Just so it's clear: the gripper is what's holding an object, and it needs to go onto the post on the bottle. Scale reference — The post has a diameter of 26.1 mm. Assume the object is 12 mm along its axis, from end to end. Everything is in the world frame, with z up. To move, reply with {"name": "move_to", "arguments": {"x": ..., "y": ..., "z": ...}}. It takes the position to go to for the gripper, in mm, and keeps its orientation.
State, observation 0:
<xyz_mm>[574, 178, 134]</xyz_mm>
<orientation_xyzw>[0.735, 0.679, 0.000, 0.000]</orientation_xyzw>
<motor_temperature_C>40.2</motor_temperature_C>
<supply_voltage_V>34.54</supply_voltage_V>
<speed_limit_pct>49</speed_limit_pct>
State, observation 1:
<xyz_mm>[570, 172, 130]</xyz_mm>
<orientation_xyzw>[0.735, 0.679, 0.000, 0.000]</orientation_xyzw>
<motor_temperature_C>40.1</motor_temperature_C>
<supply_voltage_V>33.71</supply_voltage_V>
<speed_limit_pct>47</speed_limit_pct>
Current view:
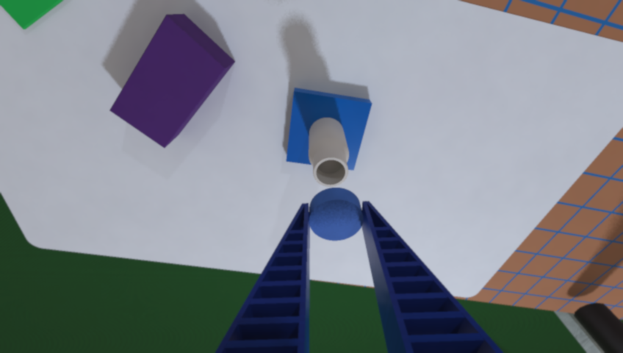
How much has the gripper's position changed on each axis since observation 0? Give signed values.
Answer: [-4, -6, -4]
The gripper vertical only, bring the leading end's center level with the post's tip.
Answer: {"name": "move_to", "arguments": {"x": 570, "y": 172, "z": 89}}
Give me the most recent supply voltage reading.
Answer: 33.71 V
